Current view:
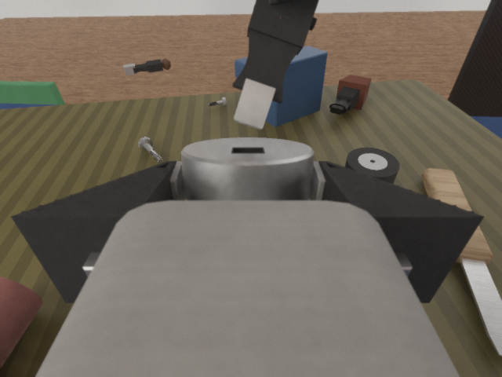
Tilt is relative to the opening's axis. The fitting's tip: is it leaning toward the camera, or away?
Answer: toward
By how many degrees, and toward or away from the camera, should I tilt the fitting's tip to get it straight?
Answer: 9.3 degrees, away from the camera.
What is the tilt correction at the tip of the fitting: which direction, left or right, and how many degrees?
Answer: Right, 18.1°
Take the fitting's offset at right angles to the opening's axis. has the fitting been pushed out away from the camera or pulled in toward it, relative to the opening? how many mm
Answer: pushed out away from the camera, 3.0 mm
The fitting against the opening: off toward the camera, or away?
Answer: away
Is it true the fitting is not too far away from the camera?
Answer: No
